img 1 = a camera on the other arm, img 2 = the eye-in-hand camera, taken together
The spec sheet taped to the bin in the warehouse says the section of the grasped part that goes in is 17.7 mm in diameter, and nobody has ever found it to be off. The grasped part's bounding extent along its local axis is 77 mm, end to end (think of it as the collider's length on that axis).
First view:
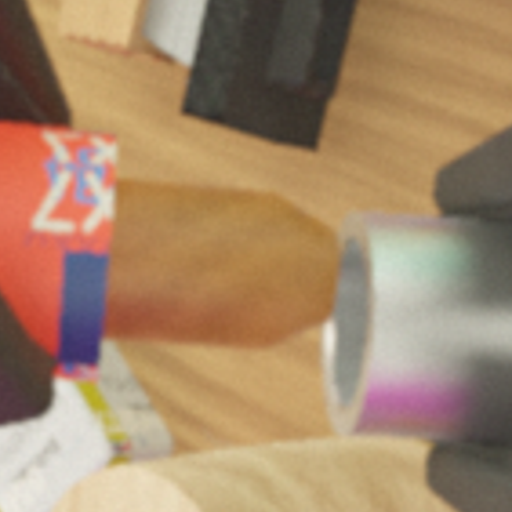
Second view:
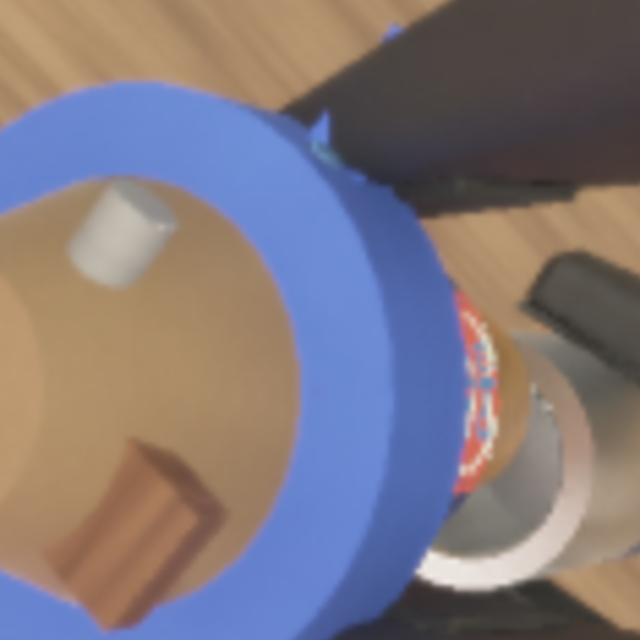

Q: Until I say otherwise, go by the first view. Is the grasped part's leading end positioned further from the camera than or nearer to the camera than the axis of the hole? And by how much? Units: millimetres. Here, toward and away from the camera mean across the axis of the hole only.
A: 2.4 mm further
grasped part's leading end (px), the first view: [328, 276]
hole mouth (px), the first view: [345, 323]
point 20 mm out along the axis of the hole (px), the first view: [164, 314]
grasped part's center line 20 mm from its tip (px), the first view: [149, 262]
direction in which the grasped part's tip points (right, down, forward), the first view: [0.98, 0.07, 0.17]
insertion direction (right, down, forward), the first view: [0.98, 0.05, 0.18]
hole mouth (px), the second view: [465, 458]
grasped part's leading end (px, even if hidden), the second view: [468, 400]
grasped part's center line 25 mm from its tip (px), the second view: [343, 397]
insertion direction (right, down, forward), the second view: [0.62, 0.00, 0.78]
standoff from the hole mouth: 1.7 mm
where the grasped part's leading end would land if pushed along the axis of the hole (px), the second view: [475, 399]
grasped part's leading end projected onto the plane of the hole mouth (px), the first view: [343, 277]
